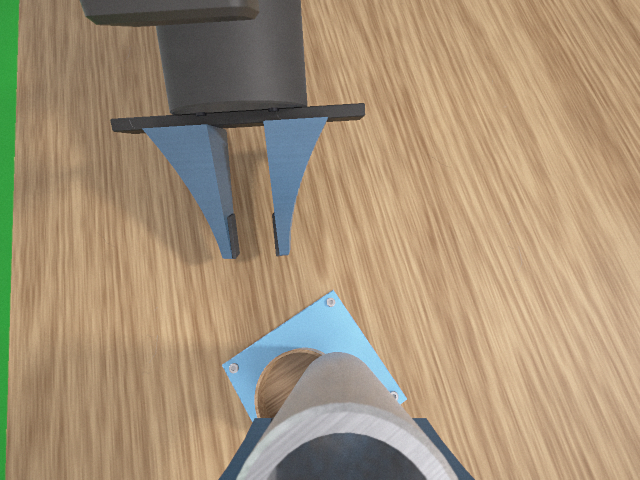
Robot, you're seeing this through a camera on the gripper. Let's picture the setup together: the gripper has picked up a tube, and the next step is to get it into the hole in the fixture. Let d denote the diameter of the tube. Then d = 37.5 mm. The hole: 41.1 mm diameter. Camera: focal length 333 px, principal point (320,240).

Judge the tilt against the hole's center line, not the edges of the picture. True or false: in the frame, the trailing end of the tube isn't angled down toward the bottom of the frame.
False

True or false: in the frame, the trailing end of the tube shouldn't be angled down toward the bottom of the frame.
True

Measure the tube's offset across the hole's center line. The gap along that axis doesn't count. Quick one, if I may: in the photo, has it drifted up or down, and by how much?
Up, 2 mm

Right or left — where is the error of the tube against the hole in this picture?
Right
